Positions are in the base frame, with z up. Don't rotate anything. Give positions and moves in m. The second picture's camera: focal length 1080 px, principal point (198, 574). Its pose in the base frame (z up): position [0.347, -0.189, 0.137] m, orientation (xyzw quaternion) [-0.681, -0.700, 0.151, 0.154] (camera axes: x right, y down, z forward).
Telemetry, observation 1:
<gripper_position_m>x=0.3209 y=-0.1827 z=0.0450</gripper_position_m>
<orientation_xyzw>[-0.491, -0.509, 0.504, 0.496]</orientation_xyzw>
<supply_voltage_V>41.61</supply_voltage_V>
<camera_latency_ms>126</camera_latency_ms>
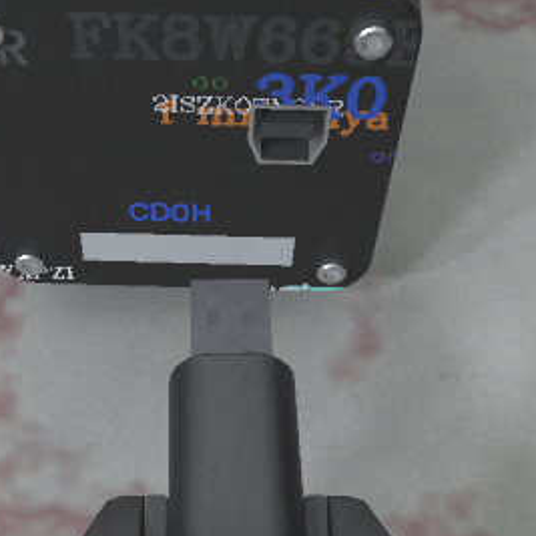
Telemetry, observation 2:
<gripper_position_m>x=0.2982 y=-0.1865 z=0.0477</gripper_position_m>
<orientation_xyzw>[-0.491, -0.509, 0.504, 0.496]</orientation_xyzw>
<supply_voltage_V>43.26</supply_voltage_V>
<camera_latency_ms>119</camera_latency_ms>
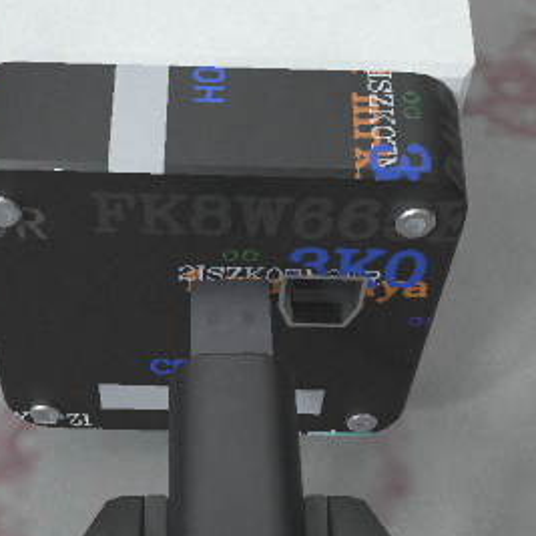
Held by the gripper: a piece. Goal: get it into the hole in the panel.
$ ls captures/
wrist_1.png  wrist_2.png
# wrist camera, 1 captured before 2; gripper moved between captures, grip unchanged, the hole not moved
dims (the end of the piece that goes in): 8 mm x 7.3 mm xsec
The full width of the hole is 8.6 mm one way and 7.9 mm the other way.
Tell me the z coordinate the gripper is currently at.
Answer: 0.0477 m

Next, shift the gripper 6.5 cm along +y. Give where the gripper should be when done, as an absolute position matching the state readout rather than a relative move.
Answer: x=0.2982 y=-0.1215 z=0.0477

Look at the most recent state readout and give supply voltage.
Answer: 43.26 V
